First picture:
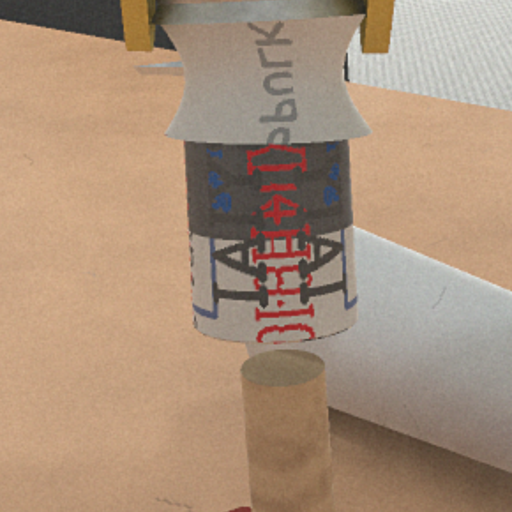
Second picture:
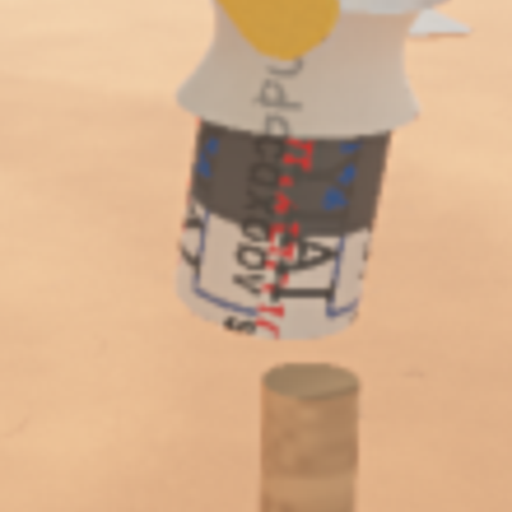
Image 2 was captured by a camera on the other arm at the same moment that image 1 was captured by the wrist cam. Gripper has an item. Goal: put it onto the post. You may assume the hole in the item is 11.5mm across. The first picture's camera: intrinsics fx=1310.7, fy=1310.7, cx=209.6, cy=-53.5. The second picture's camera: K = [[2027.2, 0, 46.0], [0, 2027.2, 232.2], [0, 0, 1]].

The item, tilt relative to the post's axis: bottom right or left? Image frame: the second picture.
Left
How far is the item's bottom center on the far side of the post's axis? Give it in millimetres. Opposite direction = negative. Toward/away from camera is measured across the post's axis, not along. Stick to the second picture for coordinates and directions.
2.0
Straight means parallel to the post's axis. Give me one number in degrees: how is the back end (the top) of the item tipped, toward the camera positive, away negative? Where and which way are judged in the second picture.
+4°
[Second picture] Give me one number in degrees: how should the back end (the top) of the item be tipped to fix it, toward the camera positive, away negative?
-4°
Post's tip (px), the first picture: (282, 367)
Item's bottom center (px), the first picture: (275, 321)
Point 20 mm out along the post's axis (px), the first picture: (271, 213)
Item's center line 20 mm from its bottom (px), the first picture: (267, 155)
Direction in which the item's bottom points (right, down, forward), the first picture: [0.05, 1.00, -0.03]
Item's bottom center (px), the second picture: (264, 299)
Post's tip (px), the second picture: (311, 380)
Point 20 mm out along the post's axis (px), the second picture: (316, 204)
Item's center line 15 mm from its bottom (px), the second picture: (287, 170)
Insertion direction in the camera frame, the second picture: [0.01, 0.95, 0.32]
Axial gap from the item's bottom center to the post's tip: 8.4 mm
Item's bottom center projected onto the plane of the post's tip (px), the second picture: (263, 371)
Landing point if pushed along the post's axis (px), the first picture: (280, 387)
